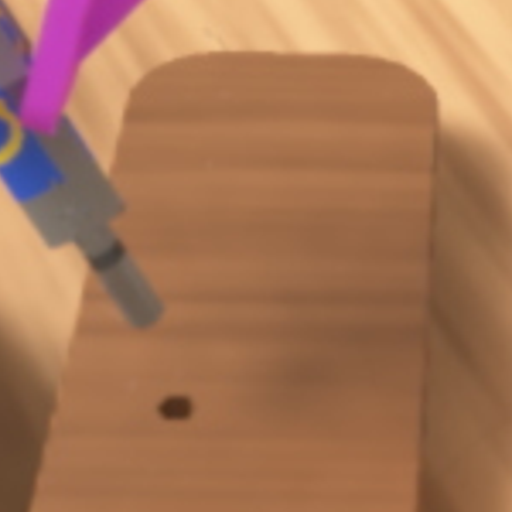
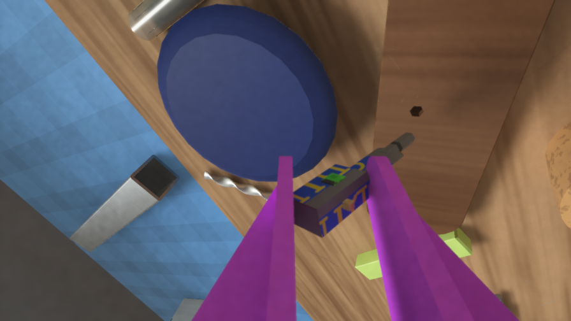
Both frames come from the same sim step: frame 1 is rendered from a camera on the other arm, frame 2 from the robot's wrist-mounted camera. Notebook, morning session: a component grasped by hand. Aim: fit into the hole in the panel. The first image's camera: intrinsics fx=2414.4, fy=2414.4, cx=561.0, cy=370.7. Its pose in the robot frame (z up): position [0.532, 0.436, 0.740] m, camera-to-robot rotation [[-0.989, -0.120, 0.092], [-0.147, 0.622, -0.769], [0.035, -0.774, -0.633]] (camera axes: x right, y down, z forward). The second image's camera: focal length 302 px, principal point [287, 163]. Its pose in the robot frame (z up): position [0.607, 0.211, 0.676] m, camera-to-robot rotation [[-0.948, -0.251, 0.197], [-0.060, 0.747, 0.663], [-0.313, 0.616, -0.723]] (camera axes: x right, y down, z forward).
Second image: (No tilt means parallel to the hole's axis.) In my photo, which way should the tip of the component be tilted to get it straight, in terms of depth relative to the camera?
Toward the camera
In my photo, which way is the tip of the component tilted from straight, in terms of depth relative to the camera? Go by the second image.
Away from the camera
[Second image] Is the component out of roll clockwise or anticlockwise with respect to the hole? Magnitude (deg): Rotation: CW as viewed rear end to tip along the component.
Anticlockwise, 12 degrees
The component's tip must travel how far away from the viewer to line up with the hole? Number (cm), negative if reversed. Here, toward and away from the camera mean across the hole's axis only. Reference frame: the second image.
-0.15
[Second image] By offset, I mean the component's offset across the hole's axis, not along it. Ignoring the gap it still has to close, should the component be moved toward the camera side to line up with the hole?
Yes
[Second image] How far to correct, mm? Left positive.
-1.9 mm
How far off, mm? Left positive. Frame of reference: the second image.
1.9 mm
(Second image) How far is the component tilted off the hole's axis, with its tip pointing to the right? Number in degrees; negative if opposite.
+26
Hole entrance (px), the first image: [177, 408]
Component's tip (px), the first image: [149, 318]
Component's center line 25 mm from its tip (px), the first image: [6, 107]
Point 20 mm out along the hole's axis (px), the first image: [163, 245]
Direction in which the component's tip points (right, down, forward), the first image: [0.43, 0.75, 0.50]
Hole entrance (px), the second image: [416, 111]
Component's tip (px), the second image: [409, 137]
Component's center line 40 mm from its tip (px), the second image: [318, 205]
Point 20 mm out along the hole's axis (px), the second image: [416, 148]
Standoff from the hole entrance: 1.26 cm
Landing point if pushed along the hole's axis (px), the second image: [410, 115]
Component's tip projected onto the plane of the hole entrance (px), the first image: [158, 419]
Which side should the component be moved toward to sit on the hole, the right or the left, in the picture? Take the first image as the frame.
right
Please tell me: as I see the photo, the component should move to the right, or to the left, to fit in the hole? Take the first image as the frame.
To the right
